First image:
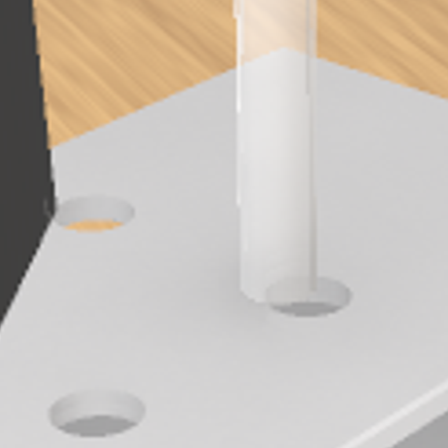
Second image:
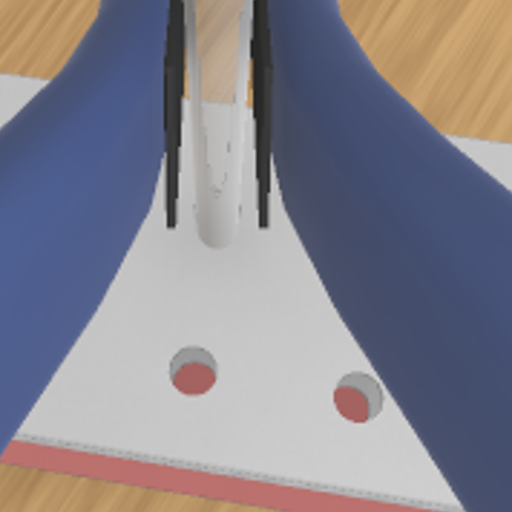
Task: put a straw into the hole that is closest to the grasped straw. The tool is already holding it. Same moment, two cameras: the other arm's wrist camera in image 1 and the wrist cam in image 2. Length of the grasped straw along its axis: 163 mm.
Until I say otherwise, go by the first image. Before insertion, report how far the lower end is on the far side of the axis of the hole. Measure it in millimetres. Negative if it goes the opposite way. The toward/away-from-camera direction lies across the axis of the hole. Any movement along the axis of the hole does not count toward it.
+1.4
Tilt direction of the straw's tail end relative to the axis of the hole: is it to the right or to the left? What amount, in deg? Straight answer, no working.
0 deg
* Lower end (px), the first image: (278, 286)
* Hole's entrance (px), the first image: (307, 296)
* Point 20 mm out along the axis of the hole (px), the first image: (306, 63)
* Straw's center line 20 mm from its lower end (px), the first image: (276, 55)
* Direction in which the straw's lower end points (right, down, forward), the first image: [-0.03, 0.89, 0.45]
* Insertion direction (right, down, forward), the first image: [-0.03, 0.89, 0.45]
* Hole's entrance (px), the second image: (216, 211)
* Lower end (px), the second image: (217, 229)
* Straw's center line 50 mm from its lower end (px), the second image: (217, 126)
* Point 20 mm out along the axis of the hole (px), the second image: (216, 175)
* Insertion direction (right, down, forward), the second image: [0.05, 0.35, 0.94]
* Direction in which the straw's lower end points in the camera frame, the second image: [0.05, 0.35, 0.94]
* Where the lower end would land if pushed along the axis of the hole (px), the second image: (217, 229)
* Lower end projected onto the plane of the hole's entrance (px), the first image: (278, 288)
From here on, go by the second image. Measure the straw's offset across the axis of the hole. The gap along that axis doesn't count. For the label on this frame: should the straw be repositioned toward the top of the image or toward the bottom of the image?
Top
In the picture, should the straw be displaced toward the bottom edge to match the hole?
No
